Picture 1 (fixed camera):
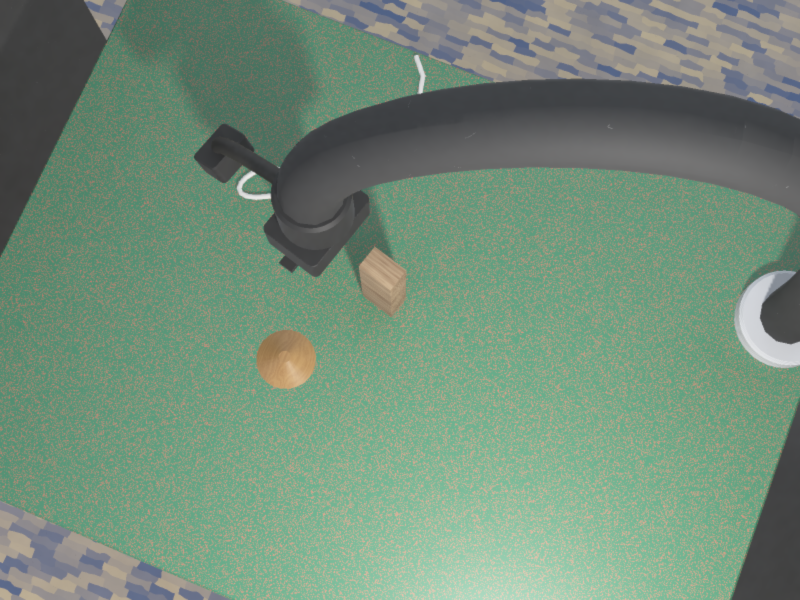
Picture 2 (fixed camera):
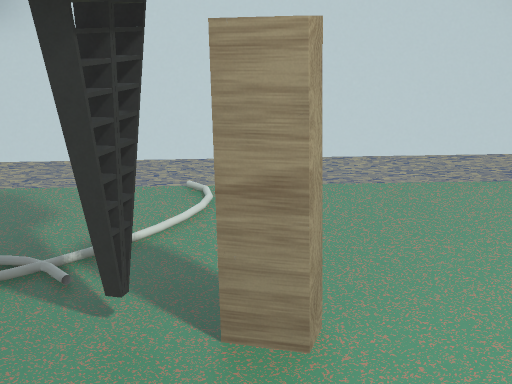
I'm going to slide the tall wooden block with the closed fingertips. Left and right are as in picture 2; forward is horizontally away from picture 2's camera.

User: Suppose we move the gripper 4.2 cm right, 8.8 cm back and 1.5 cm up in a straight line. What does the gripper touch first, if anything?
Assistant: Nothing
